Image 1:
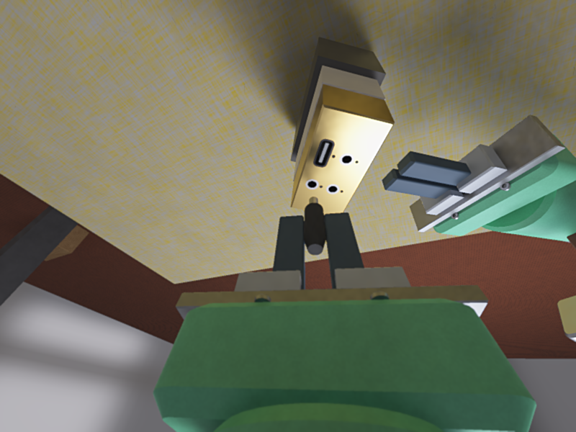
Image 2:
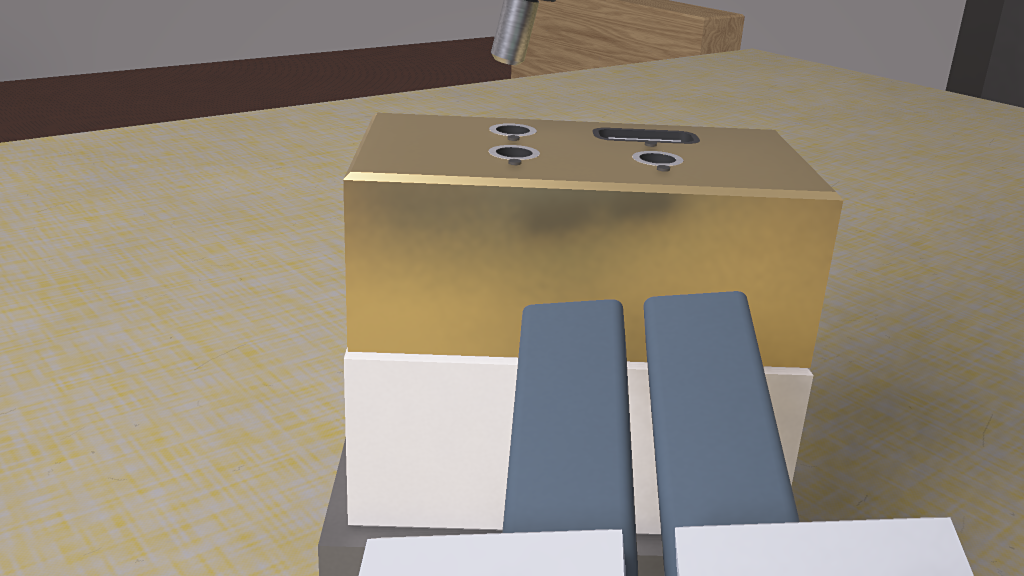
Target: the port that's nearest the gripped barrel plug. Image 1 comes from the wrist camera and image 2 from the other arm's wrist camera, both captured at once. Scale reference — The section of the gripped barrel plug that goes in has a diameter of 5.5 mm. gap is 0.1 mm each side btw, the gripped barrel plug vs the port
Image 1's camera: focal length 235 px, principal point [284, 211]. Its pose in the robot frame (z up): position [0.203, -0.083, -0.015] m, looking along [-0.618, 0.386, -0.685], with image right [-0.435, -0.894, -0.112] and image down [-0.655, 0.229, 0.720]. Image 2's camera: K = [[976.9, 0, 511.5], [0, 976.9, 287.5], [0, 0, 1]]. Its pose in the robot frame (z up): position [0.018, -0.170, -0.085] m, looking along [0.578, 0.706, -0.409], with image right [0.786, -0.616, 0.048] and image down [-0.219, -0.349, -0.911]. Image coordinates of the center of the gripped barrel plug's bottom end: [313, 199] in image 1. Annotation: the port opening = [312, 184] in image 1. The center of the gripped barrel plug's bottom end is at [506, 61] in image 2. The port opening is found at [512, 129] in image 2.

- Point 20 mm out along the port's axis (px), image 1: [311, 207]
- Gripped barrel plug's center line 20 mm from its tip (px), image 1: [314, 220]
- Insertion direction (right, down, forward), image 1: [0.11, -0.72, 0.68]
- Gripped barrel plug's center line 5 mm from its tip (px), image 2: [514, 30]
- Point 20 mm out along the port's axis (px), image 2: [519, 6]
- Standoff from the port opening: 11.6 mm
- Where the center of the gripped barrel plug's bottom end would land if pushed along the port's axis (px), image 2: [503, 132]
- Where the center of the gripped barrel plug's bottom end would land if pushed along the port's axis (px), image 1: [314, 187]
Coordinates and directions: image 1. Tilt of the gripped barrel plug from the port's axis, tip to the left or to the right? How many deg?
2° left
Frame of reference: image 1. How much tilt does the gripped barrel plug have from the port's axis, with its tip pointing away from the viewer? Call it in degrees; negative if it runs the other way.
11
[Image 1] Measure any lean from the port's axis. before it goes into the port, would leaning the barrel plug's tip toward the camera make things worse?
no
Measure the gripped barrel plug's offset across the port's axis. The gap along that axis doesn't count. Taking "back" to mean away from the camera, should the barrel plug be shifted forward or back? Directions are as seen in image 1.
forward
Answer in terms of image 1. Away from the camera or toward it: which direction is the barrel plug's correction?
Toward the camera.
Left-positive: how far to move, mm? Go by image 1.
1.2 mm
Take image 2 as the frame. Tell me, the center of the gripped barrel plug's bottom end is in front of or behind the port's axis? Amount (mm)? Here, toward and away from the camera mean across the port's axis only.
1.7 mm in front
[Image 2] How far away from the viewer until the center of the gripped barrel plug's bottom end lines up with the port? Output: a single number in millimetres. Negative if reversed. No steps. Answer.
1.7
